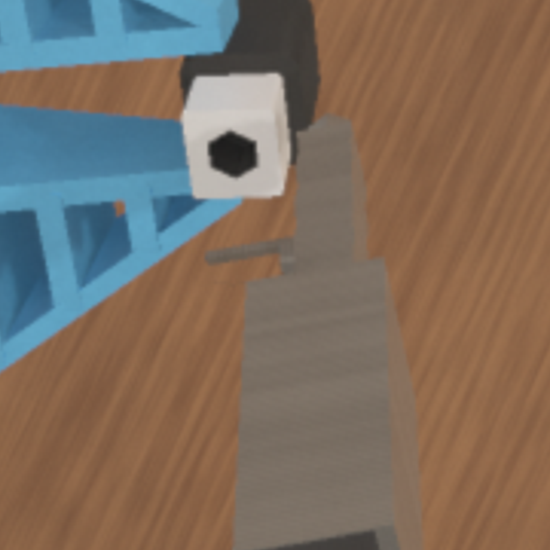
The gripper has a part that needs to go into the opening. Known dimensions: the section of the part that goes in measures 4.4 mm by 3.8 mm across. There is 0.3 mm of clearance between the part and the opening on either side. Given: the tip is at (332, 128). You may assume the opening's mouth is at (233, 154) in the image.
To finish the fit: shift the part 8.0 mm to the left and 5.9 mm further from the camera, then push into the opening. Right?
No. Swing the part's back end 4.3° to the left, pivoting on its tip. Twist it 6.4° clockwise, as seen from its back end. Then make that move, and slide it straight in.
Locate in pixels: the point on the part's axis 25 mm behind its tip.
(332, 282)
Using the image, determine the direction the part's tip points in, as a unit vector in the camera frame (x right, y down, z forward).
[-0.09, -0.49, 0.87]
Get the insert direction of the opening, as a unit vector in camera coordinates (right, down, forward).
[-0.02, -0.49, 0.87]
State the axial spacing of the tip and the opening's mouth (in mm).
2.4
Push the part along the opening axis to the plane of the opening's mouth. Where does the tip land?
(334, 116)
